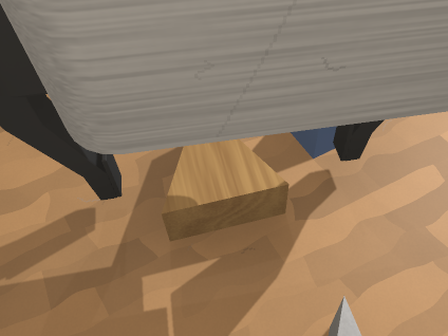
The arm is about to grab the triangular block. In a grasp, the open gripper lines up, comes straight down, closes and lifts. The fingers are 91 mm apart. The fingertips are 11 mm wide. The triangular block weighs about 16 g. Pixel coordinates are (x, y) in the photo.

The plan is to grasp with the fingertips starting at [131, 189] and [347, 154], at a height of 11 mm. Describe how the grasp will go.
It's held firmly, and lifts cleanly.
